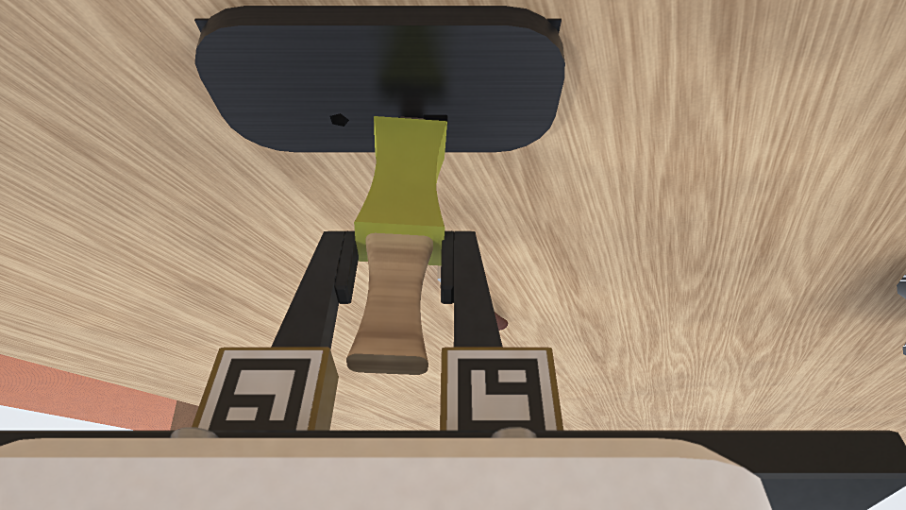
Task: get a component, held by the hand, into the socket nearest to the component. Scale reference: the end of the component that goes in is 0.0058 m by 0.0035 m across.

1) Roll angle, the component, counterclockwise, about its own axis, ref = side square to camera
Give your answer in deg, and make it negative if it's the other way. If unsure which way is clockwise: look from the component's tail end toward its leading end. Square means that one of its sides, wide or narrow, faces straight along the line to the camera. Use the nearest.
4
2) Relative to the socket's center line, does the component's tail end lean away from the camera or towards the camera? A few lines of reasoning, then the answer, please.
If it were straight, the component would be seen about 49° from end-on
It's seen about 33° from end-on
Its tail end leans 49 - 33 = 16° towards the camera, so its leading end points away from the camera
Final answer: towards
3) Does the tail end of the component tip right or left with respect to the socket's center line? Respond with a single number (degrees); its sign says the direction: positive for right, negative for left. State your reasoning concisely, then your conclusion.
Leading end at [411, 123]
50 mm back along its center line: [395, 281]
If it were straight, that would be at [402, 319]
The difference has a component of 5.6 px left
At about 5.32 px/mm, that's 5.6 / 5.32 = 1.1 mm
Its tail end leans asin(1.1 / 50) = 1° that way, so its leading end points right
Final answer: -1
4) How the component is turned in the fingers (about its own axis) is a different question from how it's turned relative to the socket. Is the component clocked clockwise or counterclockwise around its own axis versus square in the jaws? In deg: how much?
5° clockwise
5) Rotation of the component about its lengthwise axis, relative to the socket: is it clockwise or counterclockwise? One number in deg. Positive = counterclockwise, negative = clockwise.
-5
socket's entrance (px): [435, 120]
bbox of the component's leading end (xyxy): [399, 116, 424, 130]
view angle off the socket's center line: 49°
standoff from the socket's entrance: 1.0 mm
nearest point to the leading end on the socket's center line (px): [435, 123]
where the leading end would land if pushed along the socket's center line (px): [411, 120]
